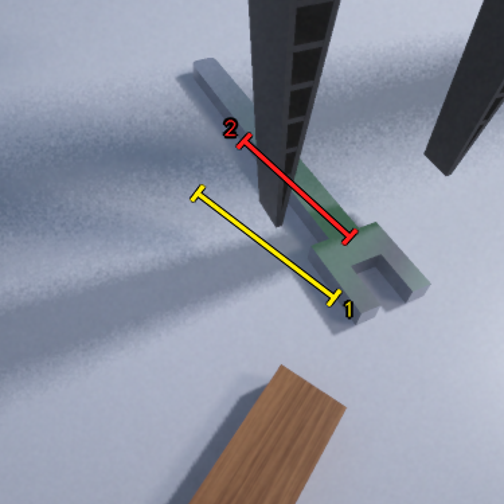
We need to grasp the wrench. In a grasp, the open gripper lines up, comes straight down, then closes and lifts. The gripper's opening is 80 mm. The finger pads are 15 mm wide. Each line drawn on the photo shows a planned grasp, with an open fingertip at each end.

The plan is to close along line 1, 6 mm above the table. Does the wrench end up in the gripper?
No.
